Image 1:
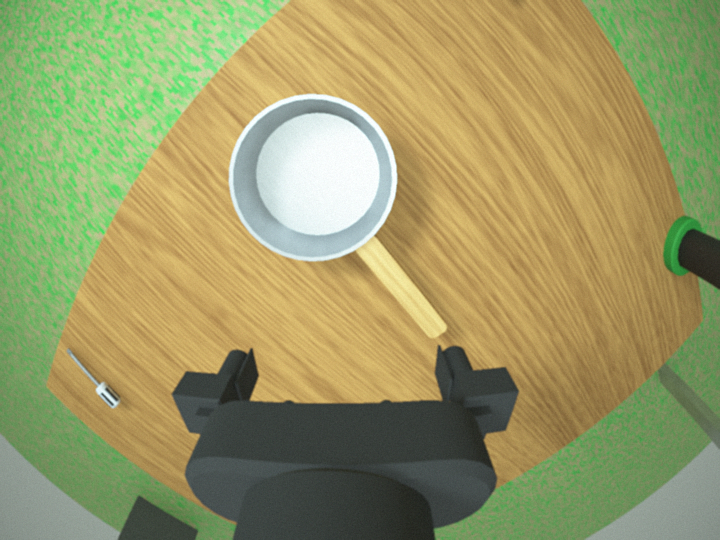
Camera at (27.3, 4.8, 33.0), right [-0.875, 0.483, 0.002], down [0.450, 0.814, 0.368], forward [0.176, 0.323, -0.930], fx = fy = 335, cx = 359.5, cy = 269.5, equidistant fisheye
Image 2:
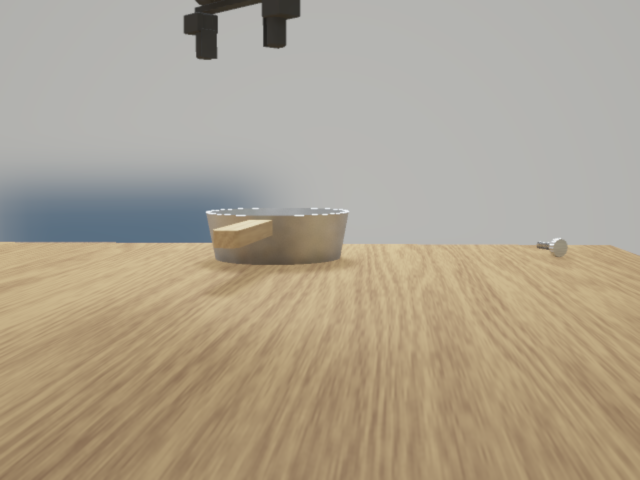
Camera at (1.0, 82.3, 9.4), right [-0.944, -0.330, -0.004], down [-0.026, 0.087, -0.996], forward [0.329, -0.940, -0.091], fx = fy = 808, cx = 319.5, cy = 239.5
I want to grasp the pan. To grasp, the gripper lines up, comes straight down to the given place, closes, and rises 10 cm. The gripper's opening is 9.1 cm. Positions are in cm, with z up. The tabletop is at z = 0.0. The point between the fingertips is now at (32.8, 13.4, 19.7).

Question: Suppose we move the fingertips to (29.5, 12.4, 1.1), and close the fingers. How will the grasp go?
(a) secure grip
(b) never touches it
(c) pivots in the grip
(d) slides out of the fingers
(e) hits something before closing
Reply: c

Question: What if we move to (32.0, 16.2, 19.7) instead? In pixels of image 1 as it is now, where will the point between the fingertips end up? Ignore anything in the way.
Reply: (385, 393)

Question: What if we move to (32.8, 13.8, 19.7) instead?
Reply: (349, 368)
